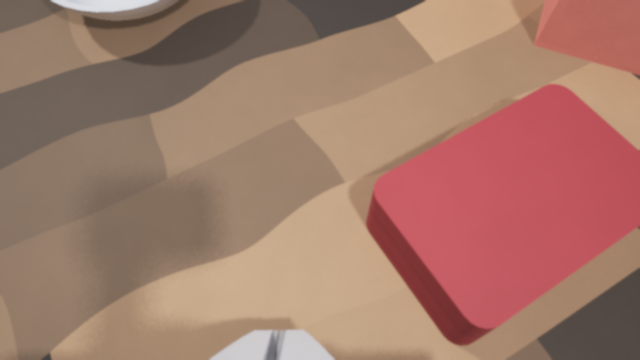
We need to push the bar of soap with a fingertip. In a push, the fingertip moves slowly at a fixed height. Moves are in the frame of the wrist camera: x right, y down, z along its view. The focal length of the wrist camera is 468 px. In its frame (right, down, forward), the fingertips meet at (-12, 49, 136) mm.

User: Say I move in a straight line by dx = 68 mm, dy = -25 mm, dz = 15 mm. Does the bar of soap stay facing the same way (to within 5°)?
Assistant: No.
